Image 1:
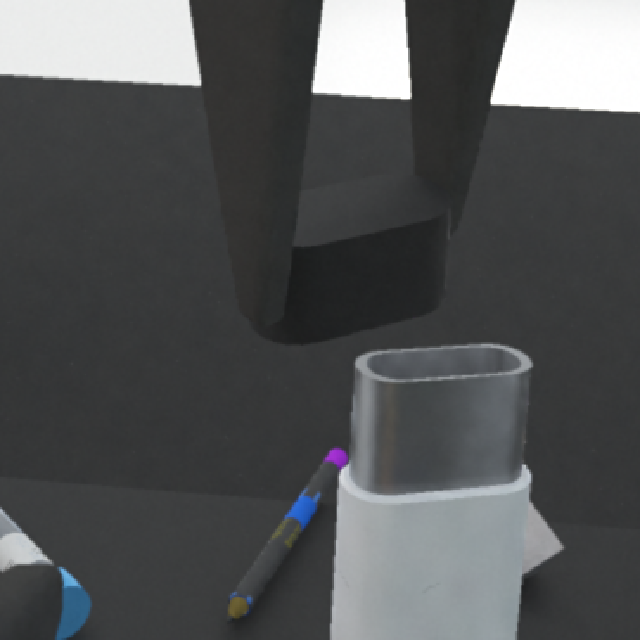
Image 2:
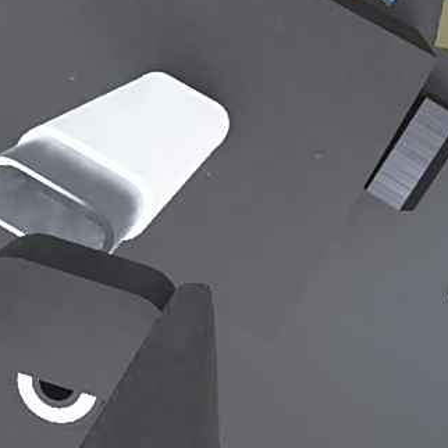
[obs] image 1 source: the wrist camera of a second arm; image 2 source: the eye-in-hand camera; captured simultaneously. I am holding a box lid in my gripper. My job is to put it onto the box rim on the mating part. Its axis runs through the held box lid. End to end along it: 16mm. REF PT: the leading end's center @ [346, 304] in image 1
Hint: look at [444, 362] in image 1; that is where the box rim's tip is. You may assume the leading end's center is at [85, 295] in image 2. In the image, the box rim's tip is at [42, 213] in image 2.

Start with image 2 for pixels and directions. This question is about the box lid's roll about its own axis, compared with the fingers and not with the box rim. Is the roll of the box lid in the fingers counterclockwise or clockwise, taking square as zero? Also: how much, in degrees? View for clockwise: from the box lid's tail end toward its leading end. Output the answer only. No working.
Clockwise, 17°
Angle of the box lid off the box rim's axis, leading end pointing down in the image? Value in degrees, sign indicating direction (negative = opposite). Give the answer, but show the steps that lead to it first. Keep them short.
Leading end at [85, 295]
10 mm back along its center line: [71, 316]
If it were straight, that would be at [60, 324]
The difference has a component of 8.8 px up in the image
At about 6.69 px/mm, that's 8.8 / 6.69 = 1.3 mm
Its tail end leans asin(1.3 / 10) = 7° that way, so its leading end points down in the image
Answer: 7
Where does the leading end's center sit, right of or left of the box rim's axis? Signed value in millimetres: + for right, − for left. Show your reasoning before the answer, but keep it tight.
Leading end at [85, 295], box rim at [42, 213]
Gap along the axis ≈ 8.3 mm
Pushed straight on, it lands at [104, 275]
Its miss has a component of 60.5 px right
Scale that way ≈ 5.76 px/mm
Offset = 60.5 / 5.76 = 10.5 mm
Answer: 10.5
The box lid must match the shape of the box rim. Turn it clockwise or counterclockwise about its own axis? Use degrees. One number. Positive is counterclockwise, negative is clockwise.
-11
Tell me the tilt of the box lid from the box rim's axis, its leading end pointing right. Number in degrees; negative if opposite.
-9
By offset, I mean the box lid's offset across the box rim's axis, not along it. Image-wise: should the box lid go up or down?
Up
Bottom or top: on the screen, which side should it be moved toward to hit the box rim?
top
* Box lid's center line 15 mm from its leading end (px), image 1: [349, 212]
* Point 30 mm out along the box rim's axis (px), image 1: [458, 162]
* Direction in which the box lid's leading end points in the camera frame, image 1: [-0.01, 0.89, 0.45]
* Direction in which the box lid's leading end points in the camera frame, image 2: [-0.02, 0.03, 1.00]
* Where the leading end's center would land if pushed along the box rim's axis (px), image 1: [343, 358]
